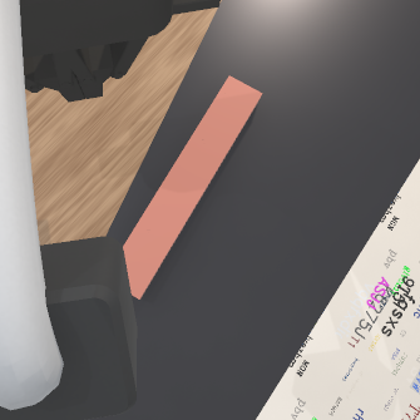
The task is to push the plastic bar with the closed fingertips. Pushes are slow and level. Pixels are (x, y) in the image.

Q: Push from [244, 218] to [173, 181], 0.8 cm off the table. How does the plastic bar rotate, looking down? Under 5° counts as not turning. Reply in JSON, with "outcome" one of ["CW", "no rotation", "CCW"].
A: {"outcome": "CW"}
